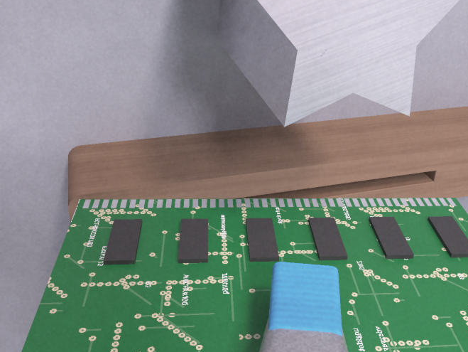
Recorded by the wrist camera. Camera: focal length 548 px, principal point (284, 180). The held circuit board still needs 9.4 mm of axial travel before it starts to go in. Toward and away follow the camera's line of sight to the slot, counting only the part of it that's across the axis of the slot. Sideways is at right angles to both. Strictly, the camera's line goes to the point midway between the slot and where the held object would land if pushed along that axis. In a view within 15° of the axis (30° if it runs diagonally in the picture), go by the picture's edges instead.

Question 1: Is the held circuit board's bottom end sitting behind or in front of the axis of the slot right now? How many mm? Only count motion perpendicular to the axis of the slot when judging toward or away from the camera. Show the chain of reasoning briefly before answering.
Leading end at (276, 200), slot at (283, 198)
Gap along the axis ≈ 9.4 mm
Pushed straight in, it lands at (264, 181)
Its miss has a component of 24.0 px toward the viewer
Scale that way ≈ 3.13 px/mm
Offset = 24.0 / 3.13 = 7.7 mm
Answer: in front, 7.7 mm

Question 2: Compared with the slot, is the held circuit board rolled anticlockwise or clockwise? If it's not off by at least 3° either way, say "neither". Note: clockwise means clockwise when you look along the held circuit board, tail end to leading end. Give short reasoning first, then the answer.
Across its leading end, its midline runs from (90, 201) to (446, 200)
Matched to the slot, that would run from (90, 205) to (447, 196)
So it's rolled about 1° clockwise
Answer: neither

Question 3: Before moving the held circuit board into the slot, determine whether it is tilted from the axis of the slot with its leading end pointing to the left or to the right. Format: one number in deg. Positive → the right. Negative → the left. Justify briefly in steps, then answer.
Leading end at (276, 200)
20 mm back along its center line: (286, 251)
If it were straight, that would be at (305, 251)
The difference has a component of 16.8 px to the left
At about 4.8 px/mm, that's 16.8 / 4.8 = 3.5 mm
Its tail end leans asin(3.5 / 20) = 10° that way, so its leading end points to the right
Answer: 10

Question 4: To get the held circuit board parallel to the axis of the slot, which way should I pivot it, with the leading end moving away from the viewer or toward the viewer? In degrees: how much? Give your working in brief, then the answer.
Leading end at (276, 200)
20 mm back along its center line: (286, 251)
If it were straight, that would be at (305, 251)
The difference has a component of 7.9 px toward the viewer
At about 3.53 px/mm, that's 7.9 / 3.53 = 2.2 mm
Its tail end leans asin(2.2 / 20) = 6° that way, so its leading end points away from the viewer
Answer: toward, 6°
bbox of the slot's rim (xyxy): [99, 171, 435, 230]
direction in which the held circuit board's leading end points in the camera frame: [-0.12, -0.50, 0.86]
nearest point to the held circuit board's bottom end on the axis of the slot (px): (295, 218)
